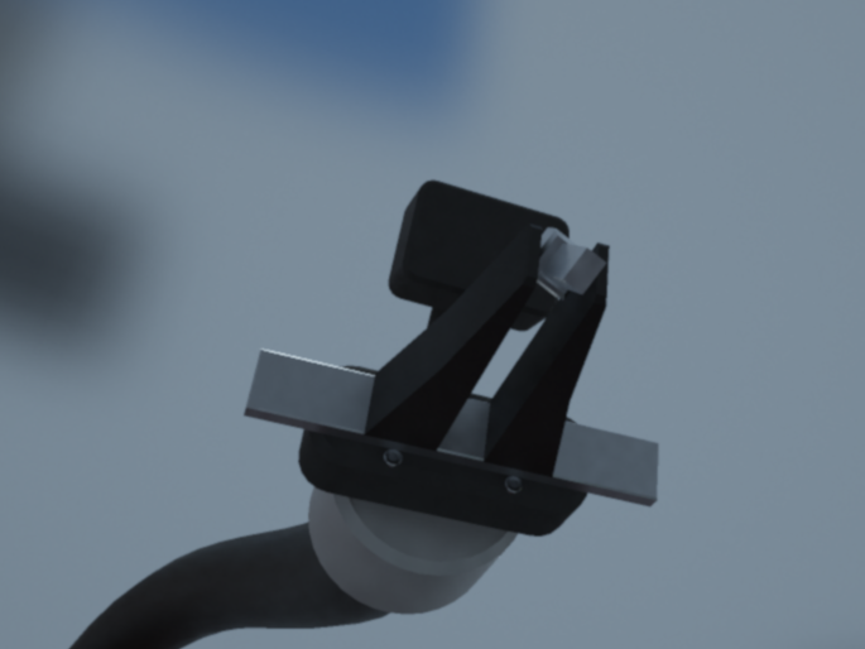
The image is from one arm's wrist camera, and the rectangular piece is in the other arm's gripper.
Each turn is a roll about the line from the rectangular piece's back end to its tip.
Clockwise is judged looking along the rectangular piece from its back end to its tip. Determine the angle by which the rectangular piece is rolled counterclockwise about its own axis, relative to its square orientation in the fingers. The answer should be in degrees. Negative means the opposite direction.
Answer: +23
